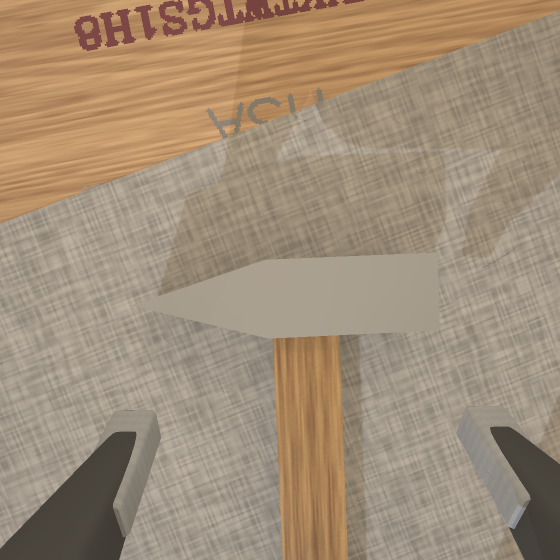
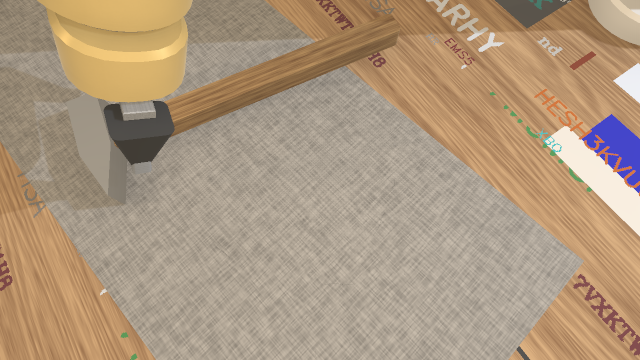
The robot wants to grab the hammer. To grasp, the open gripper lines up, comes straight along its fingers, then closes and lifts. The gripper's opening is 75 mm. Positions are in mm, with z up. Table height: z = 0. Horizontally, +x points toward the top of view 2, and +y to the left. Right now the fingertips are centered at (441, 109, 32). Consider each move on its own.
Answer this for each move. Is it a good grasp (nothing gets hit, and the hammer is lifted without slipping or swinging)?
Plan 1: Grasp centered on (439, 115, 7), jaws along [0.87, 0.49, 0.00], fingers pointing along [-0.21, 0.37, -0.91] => Yes
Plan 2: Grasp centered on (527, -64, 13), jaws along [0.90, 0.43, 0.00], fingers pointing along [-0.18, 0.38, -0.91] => No
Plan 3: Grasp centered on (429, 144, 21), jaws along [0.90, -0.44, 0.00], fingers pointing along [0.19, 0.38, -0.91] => No
